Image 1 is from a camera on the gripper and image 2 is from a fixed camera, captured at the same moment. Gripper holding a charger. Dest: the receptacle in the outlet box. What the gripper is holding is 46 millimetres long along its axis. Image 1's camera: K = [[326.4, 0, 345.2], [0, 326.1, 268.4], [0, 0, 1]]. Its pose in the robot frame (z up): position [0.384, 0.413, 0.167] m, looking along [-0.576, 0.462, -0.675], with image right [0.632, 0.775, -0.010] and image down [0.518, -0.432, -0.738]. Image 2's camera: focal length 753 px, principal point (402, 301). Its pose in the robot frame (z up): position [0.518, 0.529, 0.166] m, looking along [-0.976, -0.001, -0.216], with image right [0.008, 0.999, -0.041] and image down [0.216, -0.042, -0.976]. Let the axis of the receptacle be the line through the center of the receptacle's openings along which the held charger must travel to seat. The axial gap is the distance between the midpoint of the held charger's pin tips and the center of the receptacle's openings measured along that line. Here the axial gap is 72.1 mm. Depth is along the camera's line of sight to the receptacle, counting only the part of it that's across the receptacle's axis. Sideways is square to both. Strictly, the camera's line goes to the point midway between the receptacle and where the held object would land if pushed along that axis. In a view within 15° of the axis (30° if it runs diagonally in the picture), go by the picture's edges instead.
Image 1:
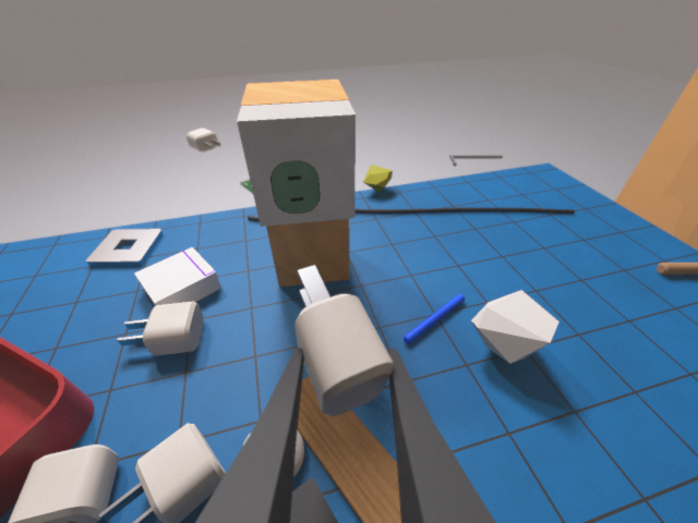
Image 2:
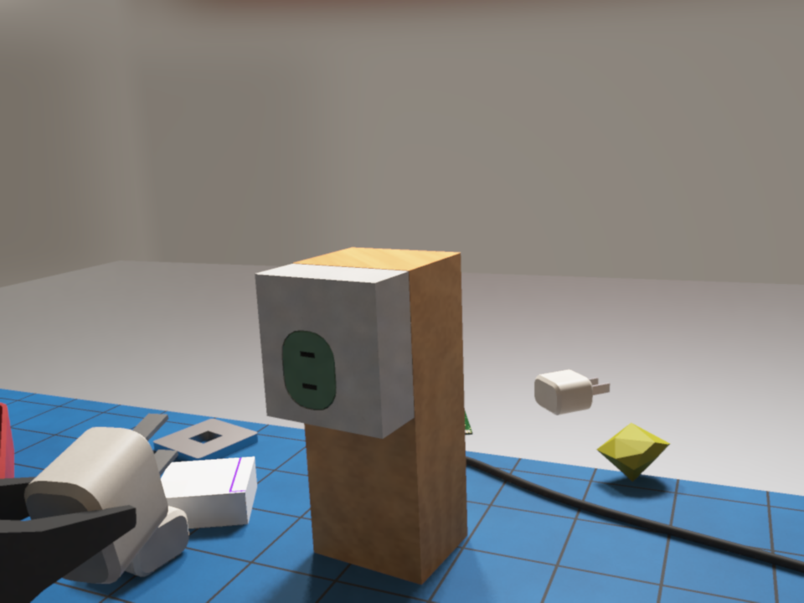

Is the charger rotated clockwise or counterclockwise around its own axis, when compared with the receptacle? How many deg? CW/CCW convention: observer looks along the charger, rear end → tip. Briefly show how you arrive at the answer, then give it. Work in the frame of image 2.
Across its tip, its midline runs from (158, 413) to (169, 453)
Matched to the receptacle, that would run from (158, 413) to (170, 453)
So it's rolled about 1° clockwise
Answer: Clockwise, 1°
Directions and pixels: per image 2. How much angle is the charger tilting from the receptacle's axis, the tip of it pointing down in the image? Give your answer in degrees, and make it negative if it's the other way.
-17
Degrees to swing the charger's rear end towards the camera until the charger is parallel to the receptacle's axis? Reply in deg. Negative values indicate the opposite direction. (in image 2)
-9
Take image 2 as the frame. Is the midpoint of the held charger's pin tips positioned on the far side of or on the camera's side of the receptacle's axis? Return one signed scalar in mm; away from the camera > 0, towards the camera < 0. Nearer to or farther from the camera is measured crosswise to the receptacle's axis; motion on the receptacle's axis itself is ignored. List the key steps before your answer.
Image 2: tip at (164, 433), receptacle at (308, 370)
Image 1: tip at (306, 278), receptacle at (296, 189)
Let g be the gap along the axis, d the offset away from image 2's camera, and s the offset downward in image 2
s ≈ -1.1 mm
In image 2 it looks 46.1 mm out along the axis: 0.67 g + 0.75 d = 46.1
In image 1 it looks 1.7 mm across the axis (right is positive): -0.87 d + 0.49 s = 1.7
Solving: g = 71.7 mm, d = -2.6 mm
Answer: -2.6
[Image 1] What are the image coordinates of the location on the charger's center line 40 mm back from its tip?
(351, 378)
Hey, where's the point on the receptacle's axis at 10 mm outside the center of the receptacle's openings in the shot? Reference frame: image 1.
(296, 198)
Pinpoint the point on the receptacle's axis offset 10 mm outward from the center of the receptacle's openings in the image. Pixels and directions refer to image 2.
(291, 378)
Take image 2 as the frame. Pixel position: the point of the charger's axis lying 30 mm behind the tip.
(105, 498)
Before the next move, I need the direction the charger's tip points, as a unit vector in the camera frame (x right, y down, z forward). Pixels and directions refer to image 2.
[0.24, -0.41, 0.88]
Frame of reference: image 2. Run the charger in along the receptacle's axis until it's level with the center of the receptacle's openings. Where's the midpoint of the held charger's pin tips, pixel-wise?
(311, 366)
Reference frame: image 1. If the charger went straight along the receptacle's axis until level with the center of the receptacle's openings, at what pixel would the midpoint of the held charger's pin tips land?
(299, 185)
